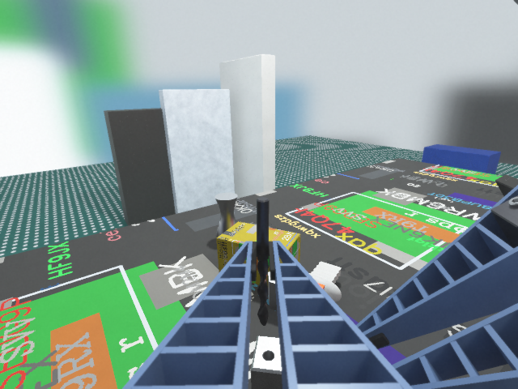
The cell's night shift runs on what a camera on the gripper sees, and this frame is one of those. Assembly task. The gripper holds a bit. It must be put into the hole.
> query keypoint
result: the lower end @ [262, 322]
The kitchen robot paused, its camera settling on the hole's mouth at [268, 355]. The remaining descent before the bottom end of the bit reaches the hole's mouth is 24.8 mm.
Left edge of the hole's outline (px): [262, 355]
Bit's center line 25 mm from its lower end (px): [262, 283]
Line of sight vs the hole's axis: 41°
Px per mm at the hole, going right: 1.7
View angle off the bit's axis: 47°
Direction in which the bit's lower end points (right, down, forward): [0.01, 0.95, 0.32]
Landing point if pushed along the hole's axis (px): [263, 356]
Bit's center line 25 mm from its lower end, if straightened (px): [262, 283]
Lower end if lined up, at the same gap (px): [268, 321]
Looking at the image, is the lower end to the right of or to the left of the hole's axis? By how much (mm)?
3 mm left
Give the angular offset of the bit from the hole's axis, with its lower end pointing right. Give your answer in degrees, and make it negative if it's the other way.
-1
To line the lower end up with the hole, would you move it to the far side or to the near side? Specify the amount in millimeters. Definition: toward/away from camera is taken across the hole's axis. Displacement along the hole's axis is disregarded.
1 mm to the far side
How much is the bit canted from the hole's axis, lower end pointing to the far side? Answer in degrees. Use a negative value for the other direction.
-1
